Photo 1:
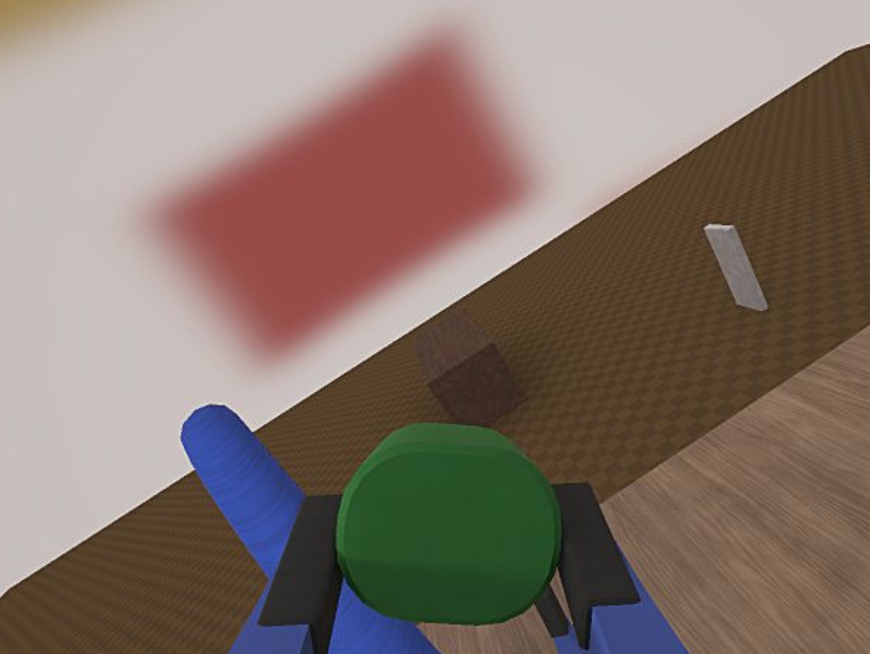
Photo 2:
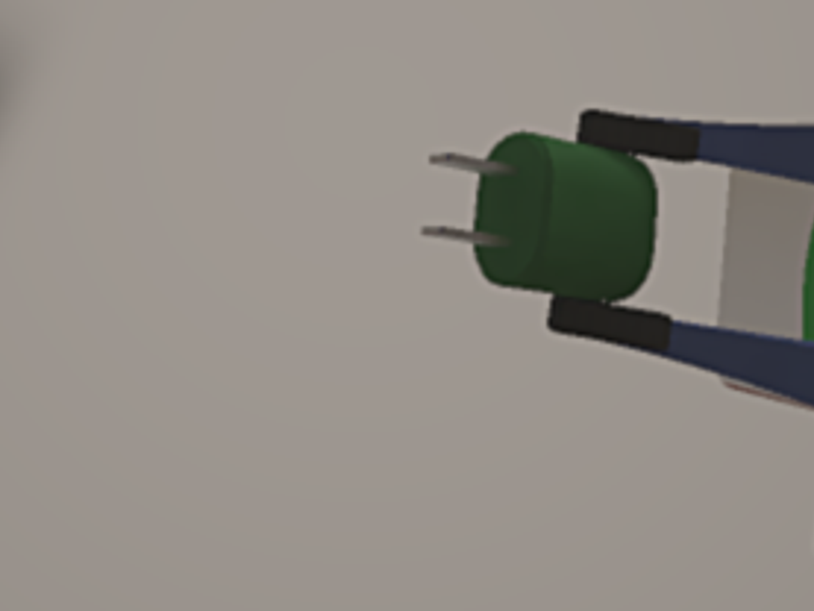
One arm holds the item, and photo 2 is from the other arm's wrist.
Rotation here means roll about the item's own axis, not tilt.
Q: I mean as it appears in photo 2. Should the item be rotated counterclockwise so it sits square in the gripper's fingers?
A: No
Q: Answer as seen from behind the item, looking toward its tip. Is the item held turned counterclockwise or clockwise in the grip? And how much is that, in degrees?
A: 7° clockwise
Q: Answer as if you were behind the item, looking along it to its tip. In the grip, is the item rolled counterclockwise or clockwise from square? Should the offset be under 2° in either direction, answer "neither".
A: Clockwise
